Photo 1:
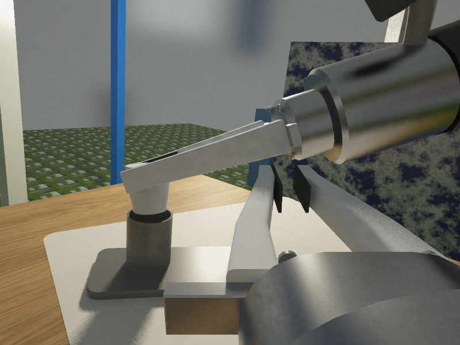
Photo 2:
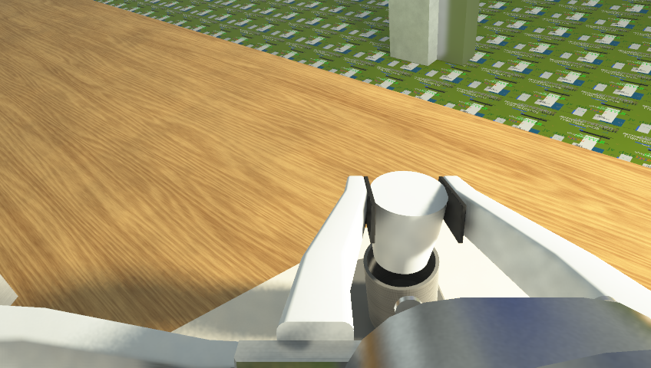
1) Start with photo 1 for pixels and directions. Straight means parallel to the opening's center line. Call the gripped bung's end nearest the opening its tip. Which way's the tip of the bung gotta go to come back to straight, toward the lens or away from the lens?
Away
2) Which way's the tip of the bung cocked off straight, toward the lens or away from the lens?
Toward
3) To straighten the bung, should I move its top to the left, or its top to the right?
Top to the right
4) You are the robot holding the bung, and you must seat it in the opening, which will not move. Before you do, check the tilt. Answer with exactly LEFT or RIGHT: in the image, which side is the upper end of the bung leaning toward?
LEFT
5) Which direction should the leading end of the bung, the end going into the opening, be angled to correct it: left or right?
left
